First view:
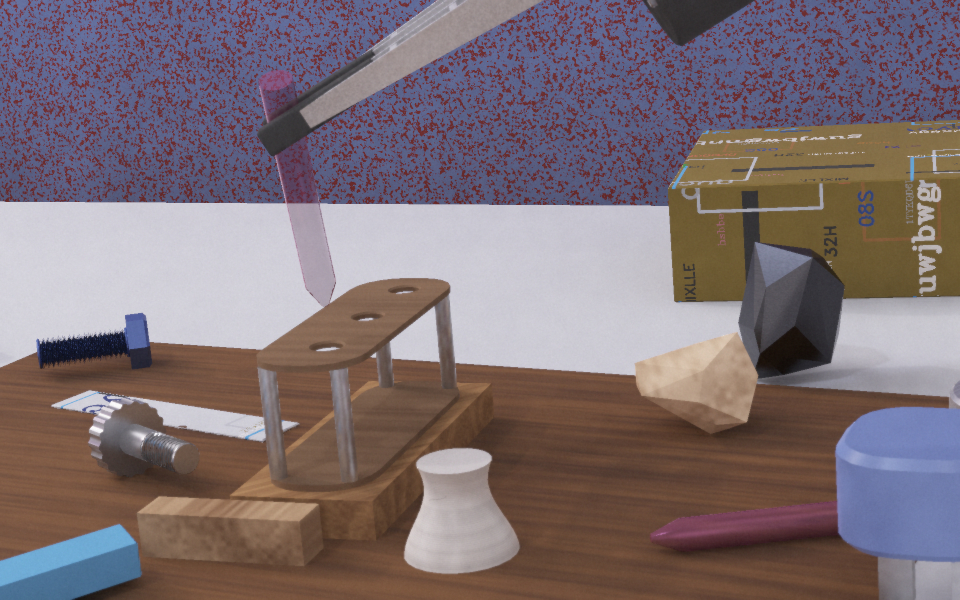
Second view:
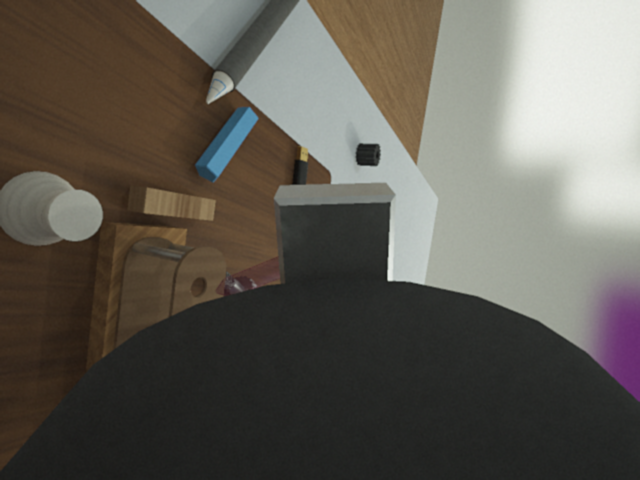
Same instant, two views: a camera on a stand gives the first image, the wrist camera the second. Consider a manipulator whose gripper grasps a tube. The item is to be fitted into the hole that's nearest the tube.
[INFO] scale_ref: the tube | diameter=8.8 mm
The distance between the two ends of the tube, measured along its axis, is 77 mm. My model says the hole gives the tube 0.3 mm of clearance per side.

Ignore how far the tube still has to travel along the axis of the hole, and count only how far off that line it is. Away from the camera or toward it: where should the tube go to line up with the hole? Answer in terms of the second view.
Away from it

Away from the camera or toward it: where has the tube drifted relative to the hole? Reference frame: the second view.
Toward it

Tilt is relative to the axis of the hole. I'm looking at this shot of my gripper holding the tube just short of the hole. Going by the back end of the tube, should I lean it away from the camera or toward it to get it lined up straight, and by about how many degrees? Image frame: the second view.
Away from the camera, 15°

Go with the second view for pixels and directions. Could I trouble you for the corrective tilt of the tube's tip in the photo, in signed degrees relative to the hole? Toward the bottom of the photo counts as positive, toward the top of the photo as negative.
-24°
